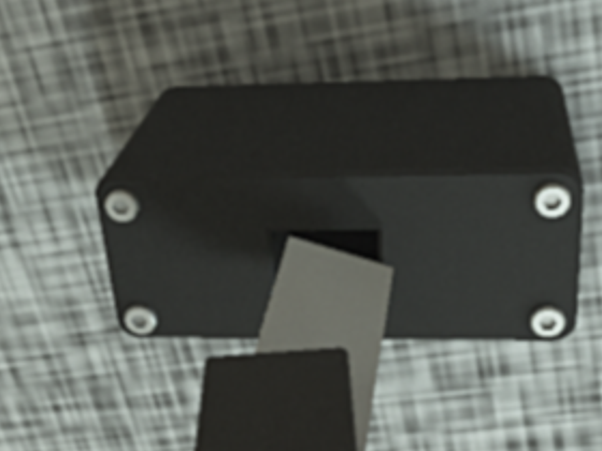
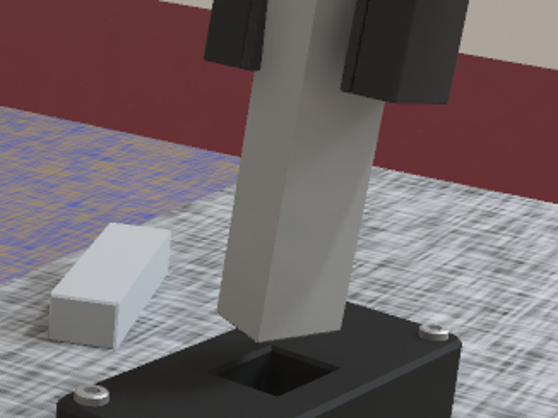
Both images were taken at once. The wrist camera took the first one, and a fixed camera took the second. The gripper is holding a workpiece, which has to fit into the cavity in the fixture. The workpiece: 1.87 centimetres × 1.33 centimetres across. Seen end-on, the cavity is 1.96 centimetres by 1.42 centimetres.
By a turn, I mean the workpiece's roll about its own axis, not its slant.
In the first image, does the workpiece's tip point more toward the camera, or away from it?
Away
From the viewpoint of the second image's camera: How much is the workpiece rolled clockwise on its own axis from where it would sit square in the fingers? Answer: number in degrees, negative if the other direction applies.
20
